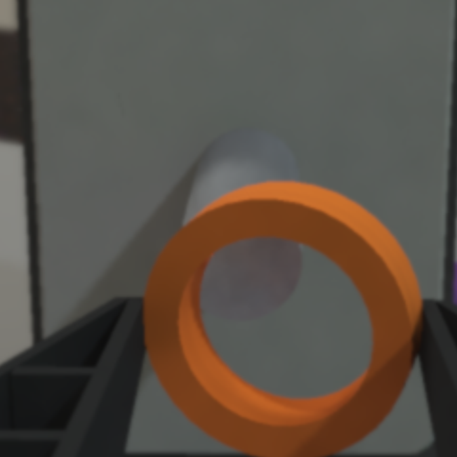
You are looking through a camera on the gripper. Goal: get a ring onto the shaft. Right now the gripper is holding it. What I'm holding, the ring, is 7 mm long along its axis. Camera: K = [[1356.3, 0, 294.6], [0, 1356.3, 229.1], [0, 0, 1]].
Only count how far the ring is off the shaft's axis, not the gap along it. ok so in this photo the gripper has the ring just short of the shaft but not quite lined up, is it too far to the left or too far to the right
too far to the right

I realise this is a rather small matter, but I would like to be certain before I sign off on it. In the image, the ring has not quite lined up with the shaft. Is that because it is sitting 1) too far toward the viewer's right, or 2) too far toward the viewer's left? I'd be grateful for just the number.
1

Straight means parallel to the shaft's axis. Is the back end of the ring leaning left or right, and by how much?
Left, 14.9°

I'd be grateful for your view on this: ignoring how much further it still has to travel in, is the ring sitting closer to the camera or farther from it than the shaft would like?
closer

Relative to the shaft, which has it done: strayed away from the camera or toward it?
toward

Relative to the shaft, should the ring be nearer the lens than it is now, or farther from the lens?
Farther
